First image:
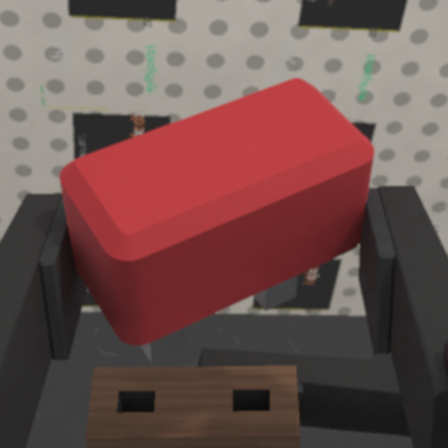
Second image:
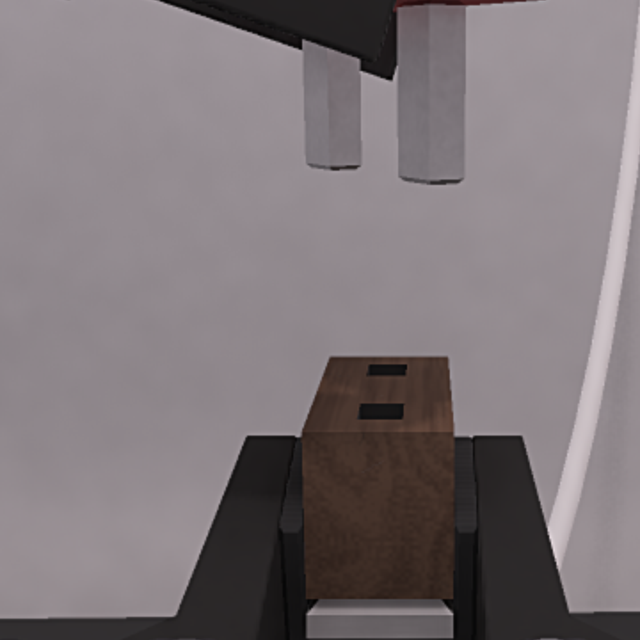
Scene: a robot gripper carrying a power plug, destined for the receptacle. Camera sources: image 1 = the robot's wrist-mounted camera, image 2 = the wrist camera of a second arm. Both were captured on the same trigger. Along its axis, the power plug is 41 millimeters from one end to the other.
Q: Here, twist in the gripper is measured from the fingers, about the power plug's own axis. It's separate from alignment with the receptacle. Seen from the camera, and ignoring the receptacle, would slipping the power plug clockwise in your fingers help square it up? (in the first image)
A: Yes
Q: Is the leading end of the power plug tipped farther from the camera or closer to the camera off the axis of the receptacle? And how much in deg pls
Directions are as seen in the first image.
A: 0 degrees
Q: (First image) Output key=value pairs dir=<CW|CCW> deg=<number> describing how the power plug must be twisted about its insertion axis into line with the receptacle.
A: dir=CW deg=30
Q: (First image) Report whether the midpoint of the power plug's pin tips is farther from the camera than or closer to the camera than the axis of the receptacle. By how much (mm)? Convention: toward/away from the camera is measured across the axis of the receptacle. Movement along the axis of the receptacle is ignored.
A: closer, 0.6 mm
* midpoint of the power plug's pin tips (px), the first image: (220, 323)
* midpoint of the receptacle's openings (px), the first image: (193, 400)
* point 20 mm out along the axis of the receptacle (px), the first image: (188, 338)
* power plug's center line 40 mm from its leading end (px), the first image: (219, 153)
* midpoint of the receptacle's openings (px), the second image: (384, 389)
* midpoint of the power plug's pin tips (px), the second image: (378, 175)
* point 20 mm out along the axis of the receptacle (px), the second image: (382, 214)
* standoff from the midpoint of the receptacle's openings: 24.7 mm
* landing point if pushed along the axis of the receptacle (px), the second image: (381, 400)
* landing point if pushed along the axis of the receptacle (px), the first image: (223, 401)
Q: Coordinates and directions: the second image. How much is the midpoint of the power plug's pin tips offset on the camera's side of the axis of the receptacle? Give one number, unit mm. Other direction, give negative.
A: 5.7
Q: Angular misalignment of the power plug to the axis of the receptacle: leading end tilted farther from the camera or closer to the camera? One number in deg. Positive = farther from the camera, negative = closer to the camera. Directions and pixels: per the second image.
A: 1
